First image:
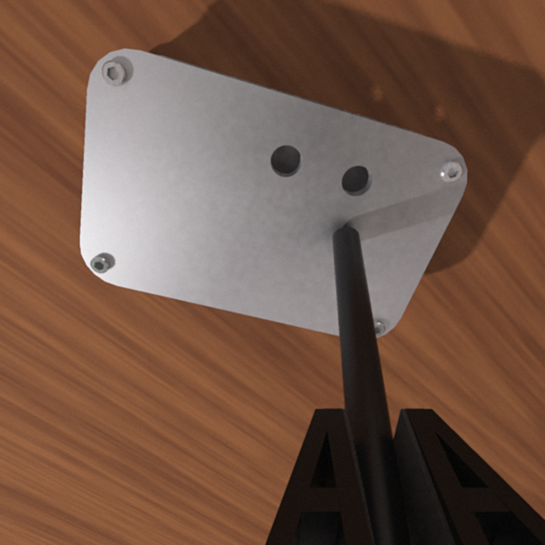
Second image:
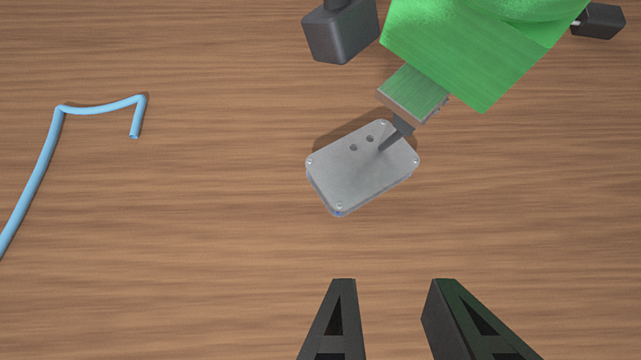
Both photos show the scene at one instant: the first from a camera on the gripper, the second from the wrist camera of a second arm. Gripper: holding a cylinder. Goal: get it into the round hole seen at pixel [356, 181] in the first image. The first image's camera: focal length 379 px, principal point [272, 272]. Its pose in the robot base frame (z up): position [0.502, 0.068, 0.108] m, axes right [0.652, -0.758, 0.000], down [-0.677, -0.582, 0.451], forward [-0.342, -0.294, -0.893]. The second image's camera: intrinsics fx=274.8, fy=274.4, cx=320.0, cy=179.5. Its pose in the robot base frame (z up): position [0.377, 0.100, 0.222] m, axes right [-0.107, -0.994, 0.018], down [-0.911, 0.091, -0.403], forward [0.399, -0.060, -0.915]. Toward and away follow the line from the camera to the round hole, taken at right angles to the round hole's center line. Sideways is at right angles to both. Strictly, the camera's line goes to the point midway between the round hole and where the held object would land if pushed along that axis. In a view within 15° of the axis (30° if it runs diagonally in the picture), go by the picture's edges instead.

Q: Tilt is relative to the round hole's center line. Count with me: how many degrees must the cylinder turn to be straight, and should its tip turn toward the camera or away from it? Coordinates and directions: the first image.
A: 10 degrees, away from the camera.
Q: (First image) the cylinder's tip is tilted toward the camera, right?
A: yes
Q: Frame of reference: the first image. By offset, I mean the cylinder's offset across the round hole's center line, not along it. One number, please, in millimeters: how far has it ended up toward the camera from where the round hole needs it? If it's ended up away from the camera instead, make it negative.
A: -10.0 mm
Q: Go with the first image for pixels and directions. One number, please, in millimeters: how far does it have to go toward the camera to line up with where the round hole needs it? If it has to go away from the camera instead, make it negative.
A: +10.0 mm
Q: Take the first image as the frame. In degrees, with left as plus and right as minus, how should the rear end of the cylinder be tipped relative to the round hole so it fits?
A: -12°
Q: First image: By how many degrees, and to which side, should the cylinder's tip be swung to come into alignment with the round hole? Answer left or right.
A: 12 degrees, left
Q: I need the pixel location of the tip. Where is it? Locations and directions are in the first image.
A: [345, 238]
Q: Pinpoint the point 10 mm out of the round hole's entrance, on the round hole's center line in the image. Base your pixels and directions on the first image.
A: [366, 192]
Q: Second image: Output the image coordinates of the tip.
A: [381, 147]
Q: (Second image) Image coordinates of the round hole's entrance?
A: [370, 138]
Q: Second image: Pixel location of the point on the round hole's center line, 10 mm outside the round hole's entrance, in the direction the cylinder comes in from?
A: [372, 132]
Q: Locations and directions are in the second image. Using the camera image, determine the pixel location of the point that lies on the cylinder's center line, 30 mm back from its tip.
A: [396, 135]
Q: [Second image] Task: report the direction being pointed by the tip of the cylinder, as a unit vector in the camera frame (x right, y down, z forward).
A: [-0.15, 0.18, 0.97]
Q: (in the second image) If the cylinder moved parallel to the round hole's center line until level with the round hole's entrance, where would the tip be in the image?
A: [381, 149]
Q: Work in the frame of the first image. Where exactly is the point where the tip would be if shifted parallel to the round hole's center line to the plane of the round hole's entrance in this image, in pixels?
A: [344, 235]
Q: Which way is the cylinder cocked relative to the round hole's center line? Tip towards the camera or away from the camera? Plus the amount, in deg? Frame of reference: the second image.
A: away, 9°
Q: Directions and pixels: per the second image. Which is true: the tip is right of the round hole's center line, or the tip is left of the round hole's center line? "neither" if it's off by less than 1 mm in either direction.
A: right
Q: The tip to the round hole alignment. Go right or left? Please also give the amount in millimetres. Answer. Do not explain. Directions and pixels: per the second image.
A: left, 11.8 mm
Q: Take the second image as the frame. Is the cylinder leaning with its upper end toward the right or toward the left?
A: Its upper end is leaning toward the right.
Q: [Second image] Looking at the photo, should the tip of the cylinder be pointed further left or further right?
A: It should be pointed further right.
